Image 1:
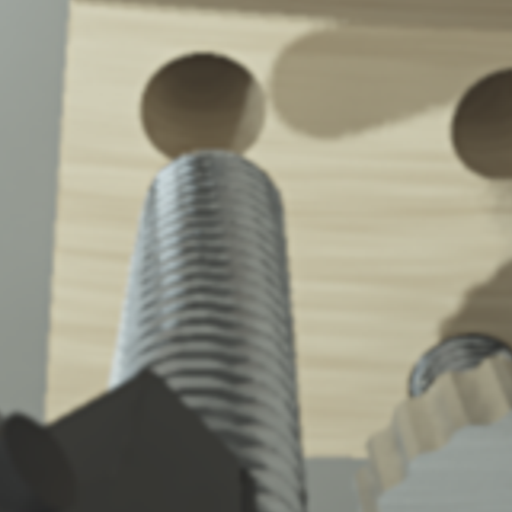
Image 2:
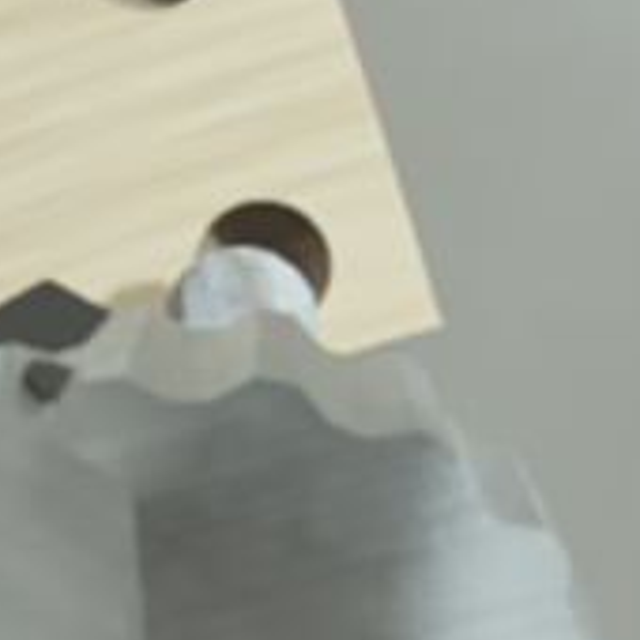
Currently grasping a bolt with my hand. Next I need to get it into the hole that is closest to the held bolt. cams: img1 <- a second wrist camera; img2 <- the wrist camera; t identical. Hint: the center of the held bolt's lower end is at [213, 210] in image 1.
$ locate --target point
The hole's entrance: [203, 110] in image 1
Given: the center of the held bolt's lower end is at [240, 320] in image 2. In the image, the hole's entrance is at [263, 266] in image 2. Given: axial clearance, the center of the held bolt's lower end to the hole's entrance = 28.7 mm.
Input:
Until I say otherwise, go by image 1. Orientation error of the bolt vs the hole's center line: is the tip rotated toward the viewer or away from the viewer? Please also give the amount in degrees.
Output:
toward, 1°
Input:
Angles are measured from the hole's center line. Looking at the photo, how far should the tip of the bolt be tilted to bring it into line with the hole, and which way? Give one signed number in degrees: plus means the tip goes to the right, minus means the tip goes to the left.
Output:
-2°
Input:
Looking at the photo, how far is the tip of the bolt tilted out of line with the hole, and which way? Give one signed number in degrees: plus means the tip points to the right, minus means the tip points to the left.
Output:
2°
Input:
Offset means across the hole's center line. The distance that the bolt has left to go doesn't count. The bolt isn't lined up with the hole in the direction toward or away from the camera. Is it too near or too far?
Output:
Too far
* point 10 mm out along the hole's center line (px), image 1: [203, 138]
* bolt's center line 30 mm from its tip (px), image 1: [206, 355]
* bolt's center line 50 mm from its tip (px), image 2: [224, 485]
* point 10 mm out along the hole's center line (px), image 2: [260, 286]
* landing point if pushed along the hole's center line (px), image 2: [252, 259]
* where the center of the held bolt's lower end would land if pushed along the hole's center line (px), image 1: [209, 120]
